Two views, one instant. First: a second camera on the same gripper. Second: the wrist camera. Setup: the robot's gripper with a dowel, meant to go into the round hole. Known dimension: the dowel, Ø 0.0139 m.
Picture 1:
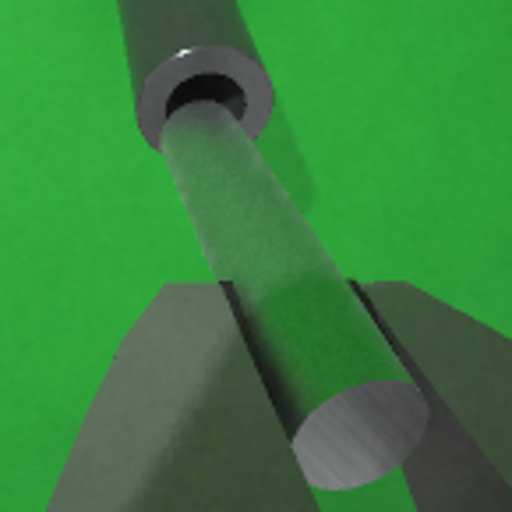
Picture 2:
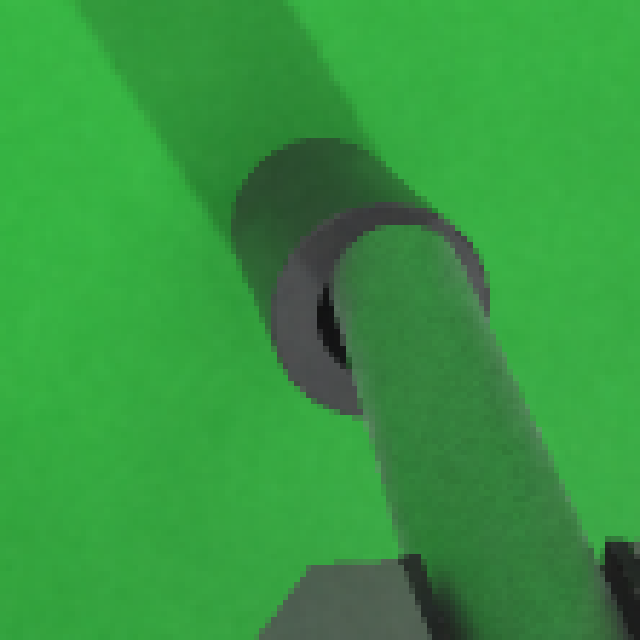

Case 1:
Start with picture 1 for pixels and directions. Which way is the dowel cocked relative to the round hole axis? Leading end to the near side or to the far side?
far side
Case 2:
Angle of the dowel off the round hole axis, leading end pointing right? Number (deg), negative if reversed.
-6
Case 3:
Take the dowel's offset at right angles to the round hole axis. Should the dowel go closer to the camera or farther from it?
Closer
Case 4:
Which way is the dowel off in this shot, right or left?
It's off to the left.
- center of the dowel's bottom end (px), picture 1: [200, 138]
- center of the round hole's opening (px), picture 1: [205, 108]
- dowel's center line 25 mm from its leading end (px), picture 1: [235, 203]
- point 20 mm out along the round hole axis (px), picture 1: [226, 180]
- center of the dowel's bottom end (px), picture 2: [396, 283]
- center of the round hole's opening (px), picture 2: [382, 313]
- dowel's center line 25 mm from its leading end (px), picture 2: [445, 415]
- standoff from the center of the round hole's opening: 0.32 cm
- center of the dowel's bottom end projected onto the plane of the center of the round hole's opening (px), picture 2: [390, 276]
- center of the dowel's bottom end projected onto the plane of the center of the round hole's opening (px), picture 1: [197, 128]
